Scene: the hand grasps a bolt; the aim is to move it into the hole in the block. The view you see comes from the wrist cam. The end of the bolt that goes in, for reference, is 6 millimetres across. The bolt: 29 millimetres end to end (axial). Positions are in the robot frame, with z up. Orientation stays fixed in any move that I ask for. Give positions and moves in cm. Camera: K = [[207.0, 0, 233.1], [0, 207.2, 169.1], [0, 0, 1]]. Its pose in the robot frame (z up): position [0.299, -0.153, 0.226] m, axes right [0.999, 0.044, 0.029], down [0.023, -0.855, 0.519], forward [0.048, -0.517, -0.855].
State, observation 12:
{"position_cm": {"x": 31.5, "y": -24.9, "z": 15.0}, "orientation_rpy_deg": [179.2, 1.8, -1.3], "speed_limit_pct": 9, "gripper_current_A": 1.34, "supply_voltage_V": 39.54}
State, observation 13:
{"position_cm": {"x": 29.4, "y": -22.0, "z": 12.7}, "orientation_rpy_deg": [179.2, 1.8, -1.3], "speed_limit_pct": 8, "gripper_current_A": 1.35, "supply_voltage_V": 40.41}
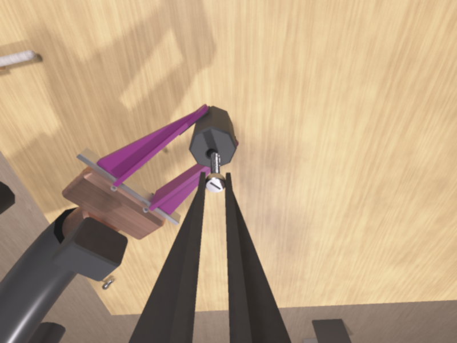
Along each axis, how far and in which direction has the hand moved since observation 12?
{"x": -2.1, "y": 2.9, "z": -2.3}
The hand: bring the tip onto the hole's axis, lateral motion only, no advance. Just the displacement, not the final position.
{"x": -0.2, "y": 0.0, "z": 0.0}
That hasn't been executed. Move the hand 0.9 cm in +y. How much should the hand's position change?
{"x": 0.0, "y": 0.9, "z": 0.0}
